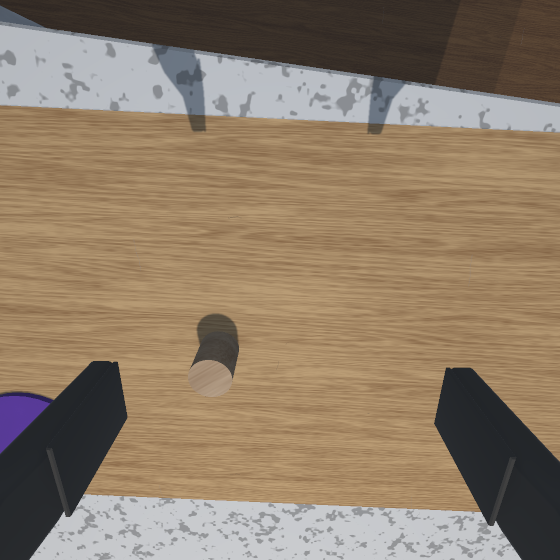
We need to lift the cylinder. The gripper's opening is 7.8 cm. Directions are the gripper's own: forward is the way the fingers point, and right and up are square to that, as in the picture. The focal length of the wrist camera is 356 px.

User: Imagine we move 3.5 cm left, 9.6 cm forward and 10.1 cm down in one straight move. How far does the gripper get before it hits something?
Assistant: All the way

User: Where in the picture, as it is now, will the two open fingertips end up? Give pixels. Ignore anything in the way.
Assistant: [157, 422] and [286, 425]
